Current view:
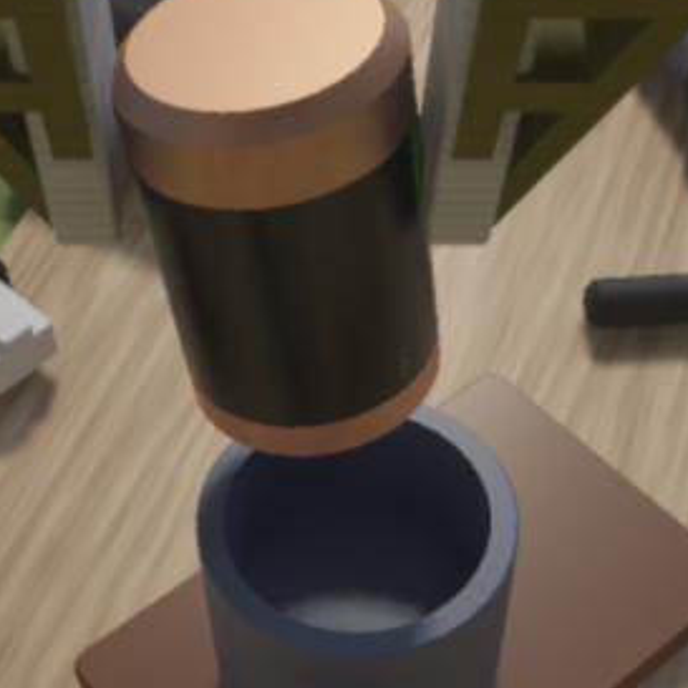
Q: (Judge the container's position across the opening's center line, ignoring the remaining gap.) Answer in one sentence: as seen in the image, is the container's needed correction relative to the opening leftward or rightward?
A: Its needed correction is rightward.
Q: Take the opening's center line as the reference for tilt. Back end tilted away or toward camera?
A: away
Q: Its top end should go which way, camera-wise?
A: Toward the camera.
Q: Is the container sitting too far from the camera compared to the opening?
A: Yes
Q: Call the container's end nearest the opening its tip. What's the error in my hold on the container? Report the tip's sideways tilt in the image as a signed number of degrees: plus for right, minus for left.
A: 6°
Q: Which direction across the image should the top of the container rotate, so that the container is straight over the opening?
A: Right
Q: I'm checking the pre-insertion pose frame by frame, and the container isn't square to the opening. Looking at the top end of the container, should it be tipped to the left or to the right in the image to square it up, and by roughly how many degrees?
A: To the right, about 6°
